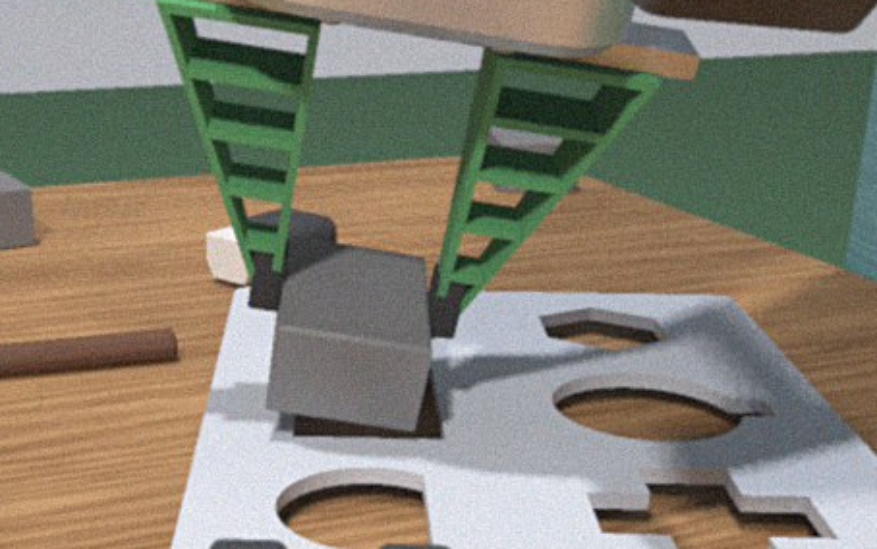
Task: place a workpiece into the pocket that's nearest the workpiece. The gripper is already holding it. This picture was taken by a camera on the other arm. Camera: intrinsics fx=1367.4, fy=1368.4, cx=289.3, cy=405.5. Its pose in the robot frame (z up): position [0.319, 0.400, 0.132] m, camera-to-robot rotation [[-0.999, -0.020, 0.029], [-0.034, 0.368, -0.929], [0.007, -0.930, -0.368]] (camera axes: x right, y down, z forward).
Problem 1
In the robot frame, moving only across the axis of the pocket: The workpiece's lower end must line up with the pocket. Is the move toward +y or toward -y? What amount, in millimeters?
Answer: 5.1 mm -y
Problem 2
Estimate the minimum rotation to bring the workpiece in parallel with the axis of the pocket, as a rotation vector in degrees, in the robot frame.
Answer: [11, 9, 0]
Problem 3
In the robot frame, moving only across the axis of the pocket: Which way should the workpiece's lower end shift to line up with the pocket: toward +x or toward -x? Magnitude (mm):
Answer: 6.7 mm -x
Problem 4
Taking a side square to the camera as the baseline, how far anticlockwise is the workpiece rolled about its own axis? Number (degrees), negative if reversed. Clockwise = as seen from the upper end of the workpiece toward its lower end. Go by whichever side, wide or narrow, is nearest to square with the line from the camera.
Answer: 5
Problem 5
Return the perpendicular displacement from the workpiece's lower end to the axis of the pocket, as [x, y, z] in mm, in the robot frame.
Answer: [-6.7, -5.1, 0.0]
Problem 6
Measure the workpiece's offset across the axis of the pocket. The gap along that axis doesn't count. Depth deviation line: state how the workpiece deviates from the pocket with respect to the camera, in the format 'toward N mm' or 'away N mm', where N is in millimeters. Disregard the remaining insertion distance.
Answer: toward 5.2 mm
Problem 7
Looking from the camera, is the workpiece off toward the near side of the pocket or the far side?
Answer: Near side
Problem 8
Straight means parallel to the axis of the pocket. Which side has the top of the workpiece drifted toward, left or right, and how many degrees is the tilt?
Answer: Right, 9°
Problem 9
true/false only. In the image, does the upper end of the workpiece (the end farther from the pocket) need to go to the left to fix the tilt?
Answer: true
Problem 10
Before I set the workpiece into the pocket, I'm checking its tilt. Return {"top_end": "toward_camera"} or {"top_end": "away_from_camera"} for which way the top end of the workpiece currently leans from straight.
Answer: {"top_end": "toward_camera"}
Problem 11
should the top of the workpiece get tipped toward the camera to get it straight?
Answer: no
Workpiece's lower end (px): (340, 369)
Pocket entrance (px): (367, 400)
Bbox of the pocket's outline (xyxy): [292, 365, 445, 439]
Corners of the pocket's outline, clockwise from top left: (298, 365), (432, 368), (445, 439), (292, 436)
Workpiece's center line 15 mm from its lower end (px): (351, 315)
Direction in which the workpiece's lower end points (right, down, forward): [-0.15, 0.83, 0.53]
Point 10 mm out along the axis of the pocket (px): (368, 361)
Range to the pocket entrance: 33.8 cm
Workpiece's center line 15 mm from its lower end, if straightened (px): (342, 310)
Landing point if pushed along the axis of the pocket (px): (339, 407)
